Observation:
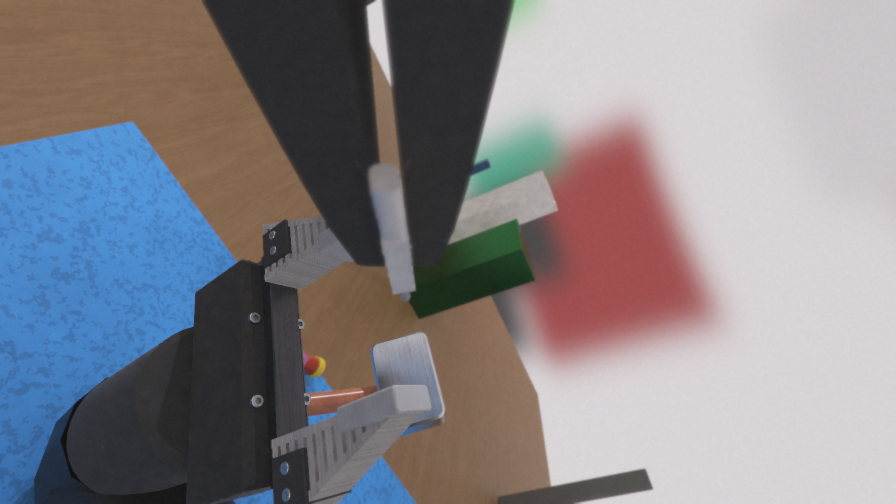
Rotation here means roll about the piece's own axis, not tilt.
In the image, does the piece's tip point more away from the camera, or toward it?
Away
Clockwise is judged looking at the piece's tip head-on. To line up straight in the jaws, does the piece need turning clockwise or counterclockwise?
Counterclockwise
